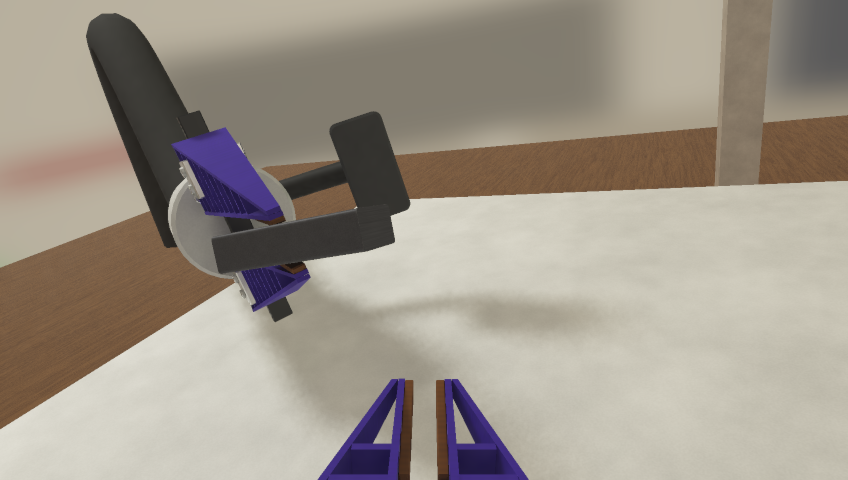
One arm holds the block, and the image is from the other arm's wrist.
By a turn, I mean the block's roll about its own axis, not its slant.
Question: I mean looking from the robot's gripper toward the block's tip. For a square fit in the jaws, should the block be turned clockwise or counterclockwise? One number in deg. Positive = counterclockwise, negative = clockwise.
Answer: -15
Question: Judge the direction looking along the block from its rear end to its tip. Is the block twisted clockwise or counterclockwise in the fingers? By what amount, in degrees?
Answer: Counterclockwise, 15 degrees
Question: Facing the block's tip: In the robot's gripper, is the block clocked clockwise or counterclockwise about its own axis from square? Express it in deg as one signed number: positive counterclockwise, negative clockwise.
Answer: -15
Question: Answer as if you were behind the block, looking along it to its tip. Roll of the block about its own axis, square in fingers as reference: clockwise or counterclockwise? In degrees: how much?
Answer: Counterclockwise, 15 degrees
